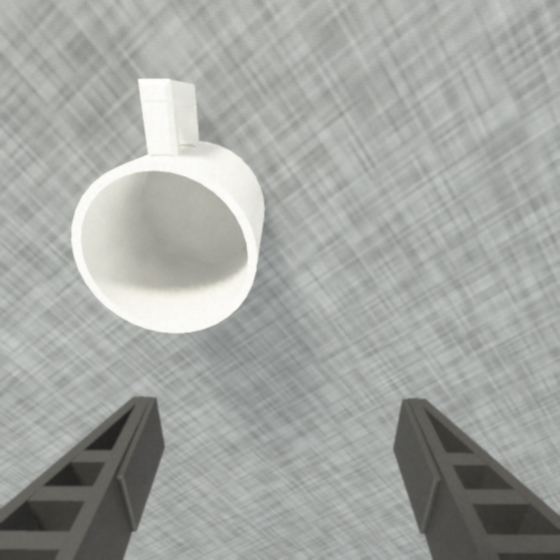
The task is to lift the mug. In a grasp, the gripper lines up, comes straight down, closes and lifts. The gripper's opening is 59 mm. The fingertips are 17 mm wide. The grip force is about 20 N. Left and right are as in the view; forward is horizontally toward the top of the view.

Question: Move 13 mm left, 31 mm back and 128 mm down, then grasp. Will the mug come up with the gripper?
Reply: No.

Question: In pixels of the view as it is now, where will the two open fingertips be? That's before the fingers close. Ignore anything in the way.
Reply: (208, 295) and (307, 296)

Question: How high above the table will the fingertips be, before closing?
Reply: 27 mm
